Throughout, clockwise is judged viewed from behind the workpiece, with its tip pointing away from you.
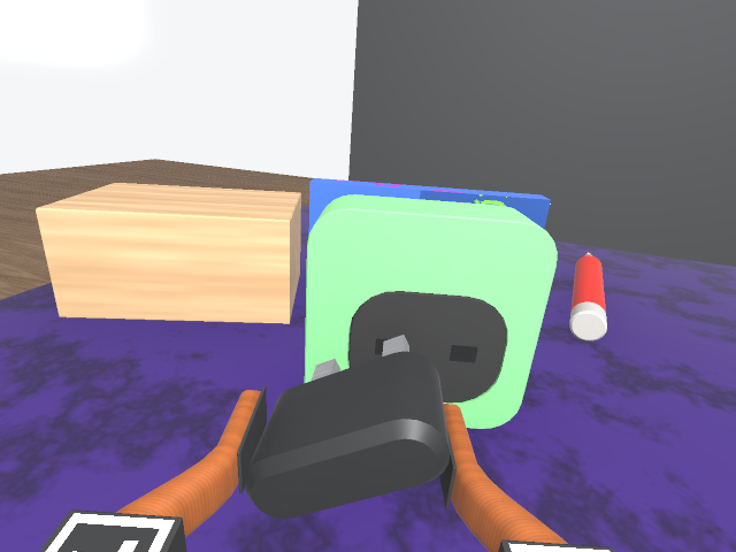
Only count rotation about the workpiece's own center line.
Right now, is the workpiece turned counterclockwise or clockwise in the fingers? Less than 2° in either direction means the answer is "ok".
counterclockwise

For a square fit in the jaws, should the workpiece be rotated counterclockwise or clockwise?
clockwise
